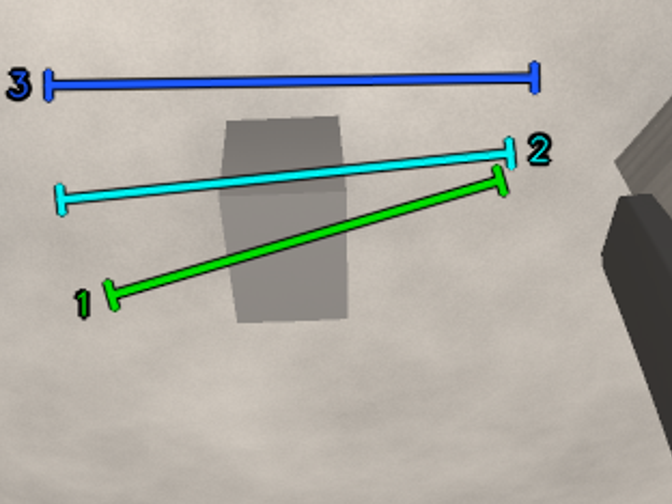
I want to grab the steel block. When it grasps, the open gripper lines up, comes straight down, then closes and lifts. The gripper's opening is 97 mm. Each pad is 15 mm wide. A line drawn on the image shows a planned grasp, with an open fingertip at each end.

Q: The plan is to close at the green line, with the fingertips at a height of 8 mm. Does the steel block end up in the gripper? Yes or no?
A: Yes
